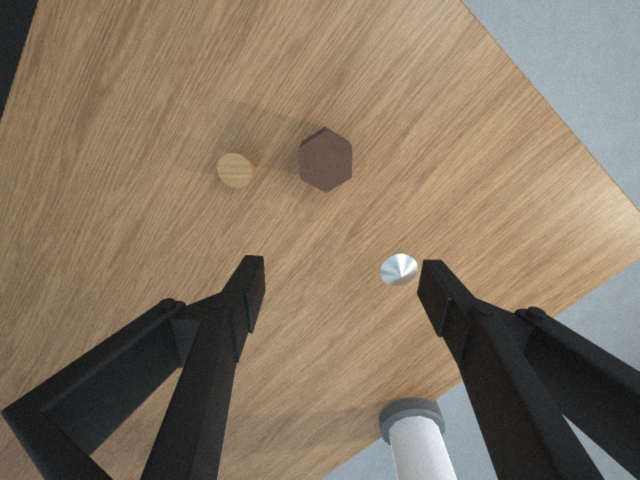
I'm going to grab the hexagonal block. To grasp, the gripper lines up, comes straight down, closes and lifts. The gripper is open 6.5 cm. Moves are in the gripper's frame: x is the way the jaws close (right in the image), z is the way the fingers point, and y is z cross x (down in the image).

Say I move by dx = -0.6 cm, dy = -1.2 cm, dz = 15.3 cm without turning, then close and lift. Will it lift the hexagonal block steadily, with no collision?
Yes
